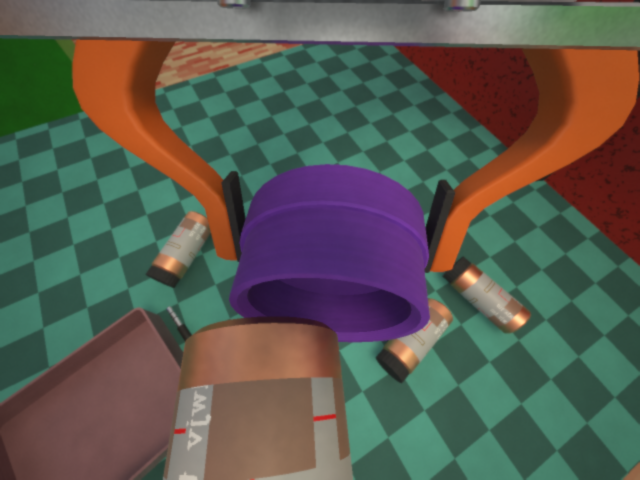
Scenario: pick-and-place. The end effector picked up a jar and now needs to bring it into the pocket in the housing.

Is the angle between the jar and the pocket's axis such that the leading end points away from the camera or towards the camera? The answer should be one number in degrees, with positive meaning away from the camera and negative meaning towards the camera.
-1

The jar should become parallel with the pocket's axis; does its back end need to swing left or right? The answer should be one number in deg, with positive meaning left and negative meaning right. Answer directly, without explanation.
10

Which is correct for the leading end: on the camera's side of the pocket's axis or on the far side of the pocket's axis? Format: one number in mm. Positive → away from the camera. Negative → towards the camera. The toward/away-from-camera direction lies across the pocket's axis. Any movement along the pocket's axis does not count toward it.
6.9

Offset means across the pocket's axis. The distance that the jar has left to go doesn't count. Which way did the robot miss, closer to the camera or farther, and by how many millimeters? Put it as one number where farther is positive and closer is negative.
+6.9 mm
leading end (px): [265, 334]
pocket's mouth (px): [326, 317]
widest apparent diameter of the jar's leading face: 133 px
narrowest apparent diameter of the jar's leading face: 30 px
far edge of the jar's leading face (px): [267, 346]
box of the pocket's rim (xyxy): [245, 282, 411, 339]
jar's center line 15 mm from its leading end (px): [263, 400]
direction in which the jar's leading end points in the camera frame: [-0.08, -0.86, 0.51]
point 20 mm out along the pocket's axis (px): [318, 408]
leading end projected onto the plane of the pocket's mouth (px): [268, 317]
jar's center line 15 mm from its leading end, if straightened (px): [252, 399]
